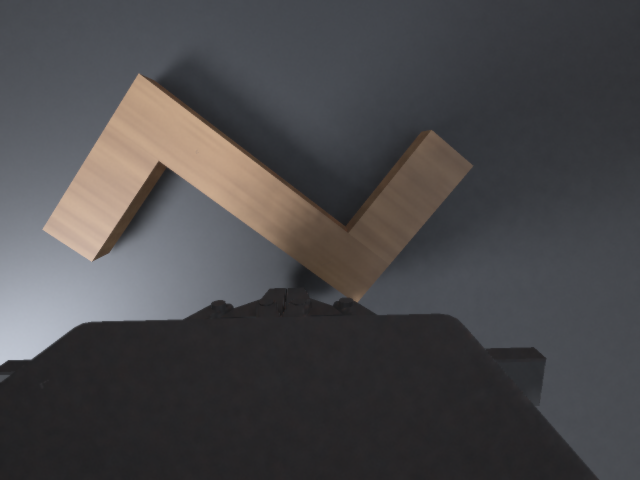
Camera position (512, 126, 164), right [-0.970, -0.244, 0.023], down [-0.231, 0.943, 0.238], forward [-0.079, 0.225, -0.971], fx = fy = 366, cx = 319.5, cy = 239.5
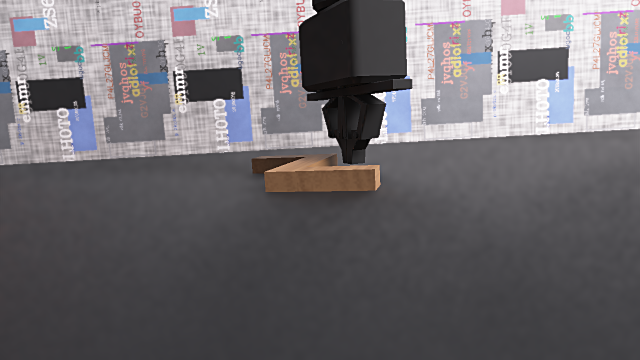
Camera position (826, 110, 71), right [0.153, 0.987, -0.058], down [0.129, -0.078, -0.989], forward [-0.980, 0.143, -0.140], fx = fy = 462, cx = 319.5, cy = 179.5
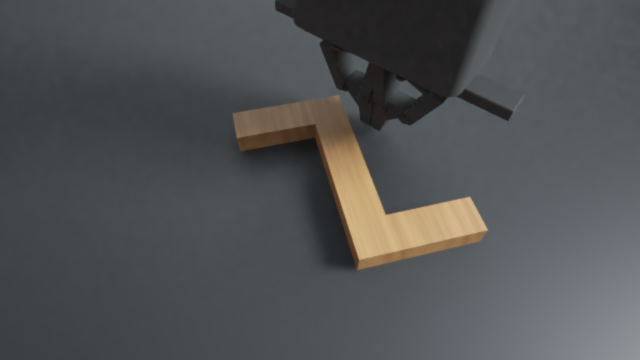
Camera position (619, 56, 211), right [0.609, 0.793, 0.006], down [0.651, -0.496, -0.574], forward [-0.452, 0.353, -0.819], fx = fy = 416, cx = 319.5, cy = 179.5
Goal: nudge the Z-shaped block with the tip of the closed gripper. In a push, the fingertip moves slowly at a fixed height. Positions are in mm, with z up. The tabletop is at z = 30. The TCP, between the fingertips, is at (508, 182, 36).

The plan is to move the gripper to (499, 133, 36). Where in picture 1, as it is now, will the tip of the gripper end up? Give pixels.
(343, 178)

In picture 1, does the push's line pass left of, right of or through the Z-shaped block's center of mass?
Right of it

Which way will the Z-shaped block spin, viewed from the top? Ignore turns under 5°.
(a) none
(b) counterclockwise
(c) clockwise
b
